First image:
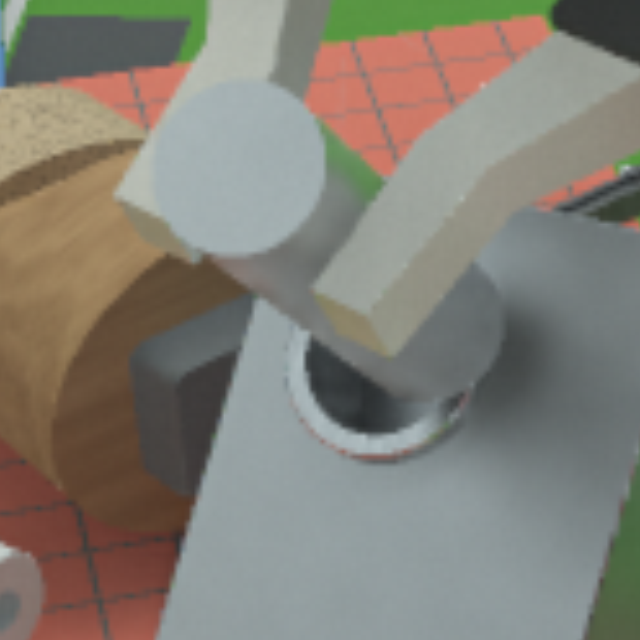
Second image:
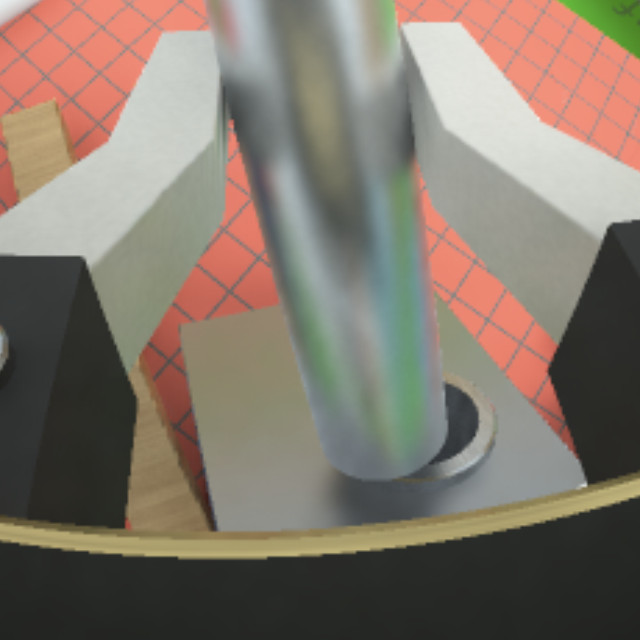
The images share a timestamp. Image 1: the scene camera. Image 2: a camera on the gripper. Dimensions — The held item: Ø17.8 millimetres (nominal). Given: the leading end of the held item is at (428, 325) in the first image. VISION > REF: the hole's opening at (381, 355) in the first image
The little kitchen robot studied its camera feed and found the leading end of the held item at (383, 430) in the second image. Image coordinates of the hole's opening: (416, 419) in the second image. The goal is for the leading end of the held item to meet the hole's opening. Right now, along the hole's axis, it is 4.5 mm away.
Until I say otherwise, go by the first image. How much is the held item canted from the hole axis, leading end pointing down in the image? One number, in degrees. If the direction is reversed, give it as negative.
-1
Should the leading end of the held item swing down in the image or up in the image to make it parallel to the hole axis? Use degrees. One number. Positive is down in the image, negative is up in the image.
1
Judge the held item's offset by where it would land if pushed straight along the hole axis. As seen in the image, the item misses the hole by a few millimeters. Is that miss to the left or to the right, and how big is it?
To the right, 7.5 mm
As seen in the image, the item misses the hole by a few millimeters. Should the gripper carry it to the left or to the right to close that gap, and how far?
To the left, 7.5 mm
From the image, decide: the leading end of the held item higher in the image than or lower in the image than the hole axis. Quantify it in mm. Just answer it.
higher, 1.9 mm
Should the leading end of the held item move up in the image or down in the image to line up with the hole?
down
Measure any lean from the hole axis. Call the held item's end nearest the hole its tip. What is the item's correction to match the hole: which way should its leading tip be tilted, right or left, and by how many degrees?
Right, 6 degrees
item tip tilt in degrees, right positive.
-6
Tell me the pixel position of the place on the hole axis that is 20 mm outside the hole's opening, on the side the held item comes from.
(312, 312)
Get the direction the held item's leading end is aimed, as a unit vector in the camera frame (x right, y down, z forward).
[0.16, 0.15, 0.98]
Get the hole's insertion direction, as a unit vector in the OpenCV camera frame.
[0.26, 0.17, 0.95]
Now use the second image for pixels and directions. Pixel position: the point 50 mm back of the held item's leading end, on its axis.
(318, 96)
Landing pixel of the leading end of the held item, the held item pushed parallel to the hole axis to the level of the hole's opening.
(384, 450)
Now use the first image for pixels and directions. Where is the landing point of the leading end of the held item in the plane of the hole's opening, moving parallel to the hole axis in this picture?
(442, 334)
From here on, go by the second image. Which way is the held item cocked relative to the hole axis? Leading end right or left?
right
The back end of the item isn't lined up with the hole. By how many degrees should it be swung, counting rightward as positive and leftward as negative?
+5°
